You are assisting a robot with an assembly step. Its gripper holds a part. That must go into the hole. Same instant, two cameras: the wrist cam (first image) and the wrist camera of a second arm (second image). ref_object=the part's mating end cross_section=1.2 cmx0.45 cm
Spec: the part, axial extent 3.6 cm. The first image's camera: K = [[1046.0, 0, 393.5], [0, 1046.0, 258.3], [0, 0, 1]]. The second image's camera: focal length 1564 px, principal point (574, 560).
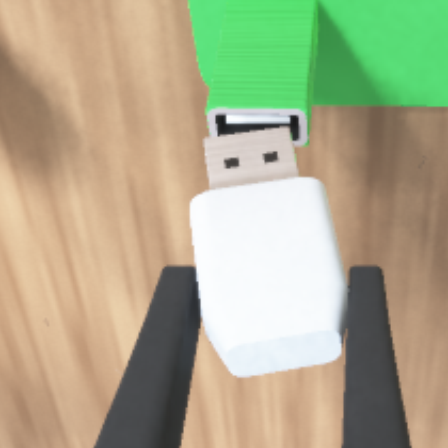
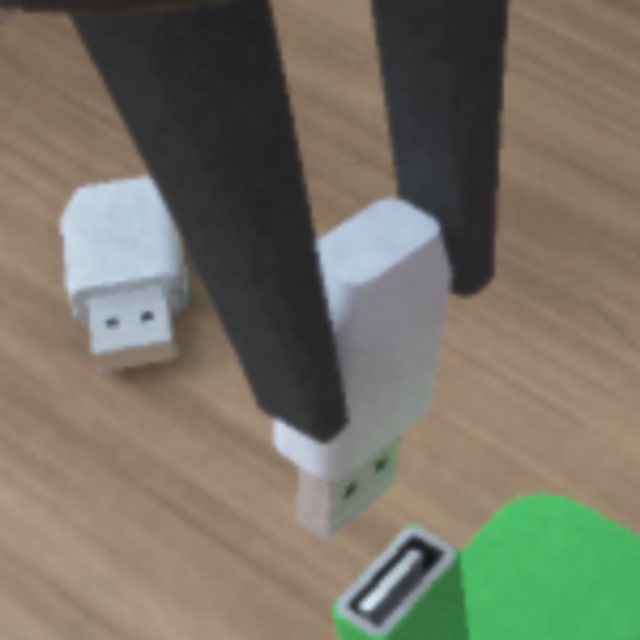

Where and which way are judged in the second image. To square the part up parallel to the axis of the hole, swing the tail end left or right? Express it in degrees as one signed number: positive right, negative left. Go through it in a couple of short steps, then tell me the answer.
Tip at (345, 502)
30 mm back along its center line: (368, 290)
If it were straight, that would be at (306, 313)
The difference has a component of 65.4 px right
At about 10.52 px/mm, that's 65.4 / 10.52 = 6.2 mm
Its tail end leans asin(6.2 / 30) = 12° that way, so its tip points left
=> -12
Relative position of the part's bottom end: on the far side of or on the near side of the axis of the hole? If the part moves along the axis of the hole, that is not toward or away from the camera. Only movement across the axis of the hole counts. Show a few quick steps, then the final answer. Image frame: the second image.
The second image: tip at (345, 502), hole at (396, 579)
The first image: tip at (247, 142), hole at (258, 127)
Let g be the gap along the axis, d the offset away from the second image's camera, and s the offset to the right in the second image
s ≈ -3.9 mm
In the second image it looks 9.4 mm out along the axis: 0.57 g + 0.82 d + 0.02 s = 9.4
In the first image it looks 2.3 mm out along the axis: 0.65 g - 0.65 d + 0.4 s = 2.3
Solving: g = 10.3 mm, d = 4.4 mm
=> Far side
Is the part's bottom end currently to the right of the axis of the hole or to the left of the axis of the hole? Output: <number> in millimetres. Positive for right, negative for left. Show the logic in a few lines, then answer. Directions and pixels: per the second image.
Tip at (345, 502), hole at (396, 579)
Gap along the axis ≈ 10.3 mm
Pushed straight in, it lands at (356, 556)
Its miss has a component of 34.4 px left
Scale that way ≈ 8.73 px/mm
Offset = 34.4 / 8.73 = 3.9 mm
=> -3.9
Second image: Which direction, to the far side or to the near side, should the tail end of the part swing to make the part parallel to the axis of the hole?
Near side
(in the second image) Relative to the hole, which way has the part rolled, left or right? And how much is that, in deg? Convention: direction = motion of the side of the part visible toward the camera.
0°
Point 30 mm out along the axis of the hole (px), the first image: (237, 274)
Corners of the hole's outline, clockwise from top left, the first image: (214, 114), (298, 114), (300, 140), (218, 139)
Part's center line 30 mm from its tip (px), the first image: (277, 313)
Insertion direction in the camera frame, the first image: [0.00, -0.73, 0.68]
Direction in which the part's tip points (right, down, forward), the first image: [-0.21, -0.77, 0.61]
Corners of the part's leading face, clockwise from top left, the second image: (294, 521), (364, 464), (395, 484), (326, 542)
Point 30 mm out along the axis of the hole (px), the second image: (367, 411)
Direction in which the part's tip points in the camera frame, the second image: [-0.18, 0.66, 0.73]
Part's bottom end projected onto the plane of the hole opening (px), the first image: (254, 96)
